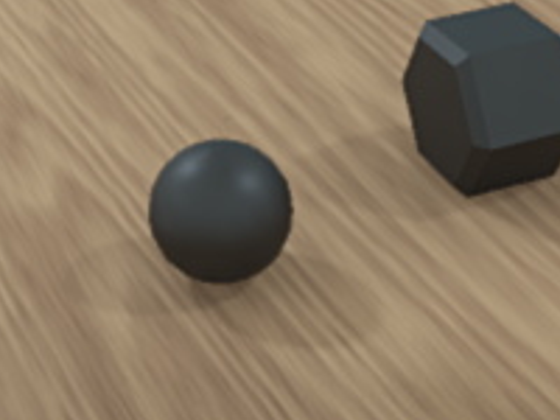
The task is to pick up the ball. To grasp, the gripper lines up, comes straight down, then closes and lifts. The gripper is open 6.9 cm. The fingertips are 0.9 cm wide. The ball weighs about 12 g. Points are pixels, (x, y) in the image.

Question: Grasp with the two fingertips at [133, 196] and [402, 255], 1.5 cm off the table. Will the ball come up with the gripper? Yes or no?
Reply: Yes
